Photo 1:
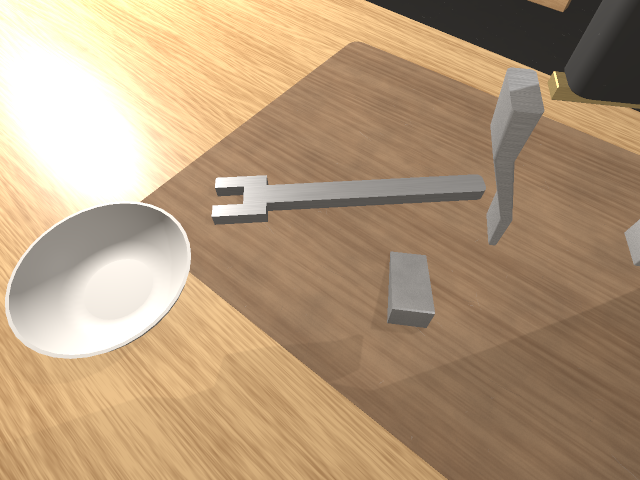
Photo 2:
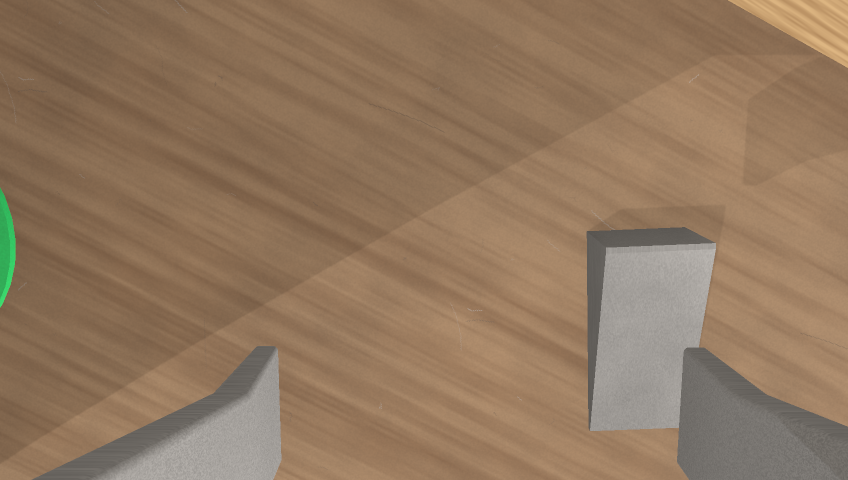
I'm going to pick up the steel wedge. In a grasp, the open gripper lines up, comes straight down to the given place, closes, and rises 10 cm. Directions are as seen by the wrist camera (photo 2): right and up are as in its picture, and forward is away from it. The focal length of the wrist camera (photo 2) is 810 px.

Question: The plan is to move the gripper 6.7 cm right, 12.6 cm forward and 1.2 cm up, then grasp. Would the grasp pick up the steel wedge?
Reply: Yes.

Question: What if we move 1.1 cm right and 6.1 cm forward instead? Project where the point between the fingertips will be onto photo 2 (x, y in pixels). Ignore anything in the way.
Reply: (505, 359)

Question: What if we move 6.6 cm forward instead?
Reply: (463, 356)

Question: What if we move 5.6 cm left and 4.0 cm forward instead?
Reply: (235, 372)

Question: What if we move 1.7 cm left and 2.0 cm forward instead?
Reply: (395, 387)

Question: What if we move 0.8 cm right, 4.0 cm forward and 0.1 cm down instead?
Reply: (501, 375)

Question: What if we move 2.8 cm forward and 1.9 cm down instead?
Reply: (471, 463)
